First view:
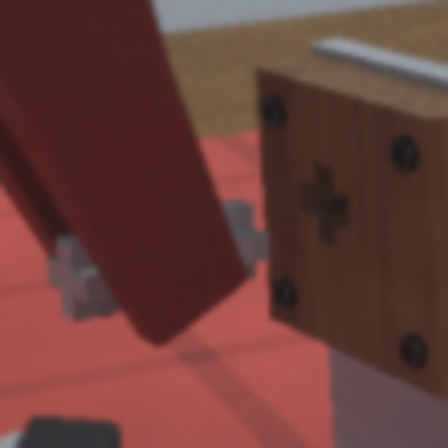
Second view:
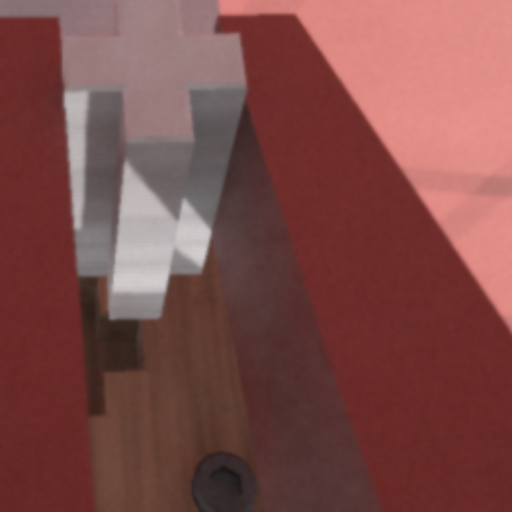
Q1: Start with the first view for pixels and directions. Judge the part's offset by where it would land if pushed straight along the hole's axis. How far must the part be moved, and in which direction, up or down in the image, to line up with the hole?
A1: 1.9 mm up

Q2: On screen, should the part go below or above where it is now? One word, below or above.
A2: above

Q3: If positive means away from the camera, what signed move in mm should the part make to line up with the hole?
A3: -5.1 mm

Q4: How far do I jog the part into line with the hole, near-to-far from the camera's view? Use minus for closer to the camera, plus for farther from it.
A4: -5.1 mm
